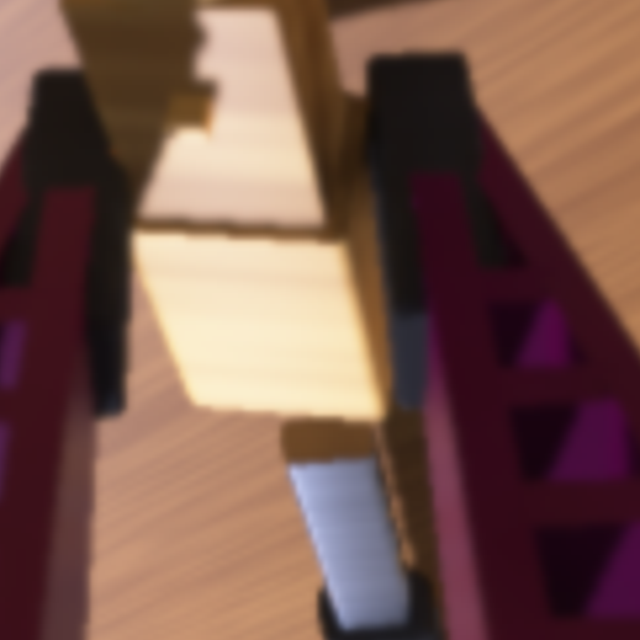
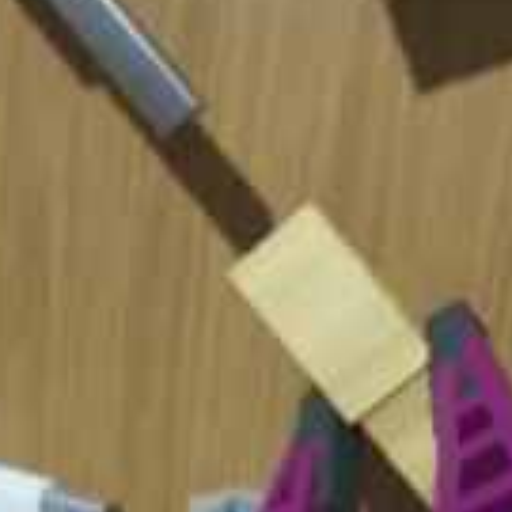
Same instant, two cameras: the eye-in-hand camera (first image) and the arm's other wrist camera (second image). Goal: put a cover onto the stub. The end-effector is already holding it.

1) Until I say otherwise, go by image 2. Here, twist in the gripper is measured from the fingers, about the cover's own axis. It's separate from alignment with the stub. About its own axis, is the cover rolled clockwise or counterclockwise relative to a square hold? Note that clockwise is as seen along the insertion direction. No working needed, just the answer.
Clockwise
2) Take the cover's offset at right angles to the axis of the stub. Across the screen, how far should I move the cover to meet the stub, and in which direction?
1 mm to the right
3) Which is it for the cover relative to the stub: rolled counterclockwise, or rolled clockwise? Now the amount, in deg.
Clockwise, 11°
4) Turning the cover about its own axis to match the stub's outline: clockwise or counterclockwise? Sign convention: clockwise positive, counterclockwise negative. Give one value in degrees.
-11
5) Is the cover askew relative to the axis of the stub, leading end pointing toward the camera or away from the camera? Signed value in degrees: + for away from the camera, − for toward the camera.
0
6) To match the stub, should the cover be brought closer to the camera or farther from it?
Farther
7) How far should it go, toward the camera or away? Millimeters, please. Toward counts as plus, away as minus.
-2 mm
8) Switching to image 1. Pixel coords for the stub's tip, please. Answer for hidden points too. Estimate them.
[327, 439]
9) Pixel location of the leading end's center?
[297, 345]
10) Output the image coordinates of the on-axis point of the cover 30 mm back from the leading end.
[228, 108]
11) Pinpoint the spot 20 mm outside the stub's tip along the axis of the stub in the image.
[293, 321]
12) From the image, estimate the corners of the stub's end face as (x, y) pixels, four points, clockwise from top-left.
[280, 419], [371, 410], [375, 458], [282, 467]
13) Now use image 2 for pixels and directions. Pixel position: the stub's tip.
[186, 122]
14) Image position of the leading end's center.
[275, 240]
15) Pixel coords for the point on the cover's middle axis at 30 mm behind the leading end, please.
[422, 419]
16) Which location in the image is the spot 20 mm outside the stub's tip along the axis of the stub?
[279, 234]
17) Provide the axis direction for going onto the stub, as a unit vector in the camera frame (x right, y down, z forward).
[-0.63, -0.77, -0.05]
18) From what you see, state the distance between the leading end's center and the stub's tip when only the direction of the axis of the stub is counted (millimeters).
20 mm
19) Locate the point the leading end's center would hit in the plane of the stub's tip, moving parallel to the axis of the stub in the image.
[178, 123]
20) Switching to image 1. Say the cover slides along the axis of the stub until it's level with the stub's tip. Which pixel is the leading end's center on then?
[332, 463]
